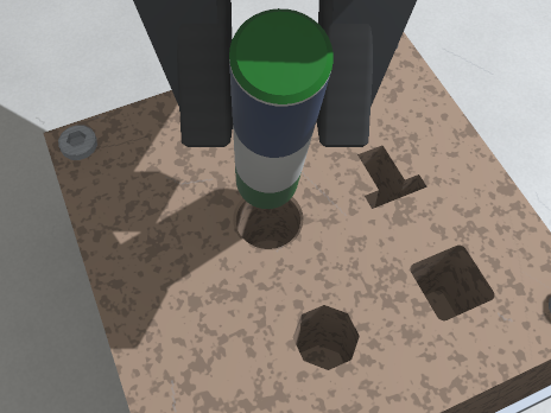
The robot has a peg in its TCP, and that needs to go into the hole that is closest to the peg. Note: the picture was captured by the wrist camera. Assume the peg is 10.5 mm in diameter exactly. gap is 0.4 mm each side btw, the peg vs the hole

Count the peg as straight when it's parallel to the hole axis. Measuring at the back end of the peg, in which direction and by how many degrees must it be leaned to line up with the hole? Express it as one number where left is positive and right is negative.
+2°
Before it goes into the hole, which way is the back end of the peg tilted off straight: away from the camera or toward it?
The back end is tilted 17° toward the camera.
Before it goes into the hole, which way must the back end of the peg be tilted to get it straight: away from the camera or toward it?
The back end must be tilted 17° away from the camera.
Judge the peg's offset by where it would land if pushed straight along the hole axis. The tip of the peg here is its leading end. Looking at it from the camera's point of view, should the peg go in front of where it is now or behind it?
front
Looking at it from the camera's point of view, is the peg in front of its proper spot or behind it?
behind
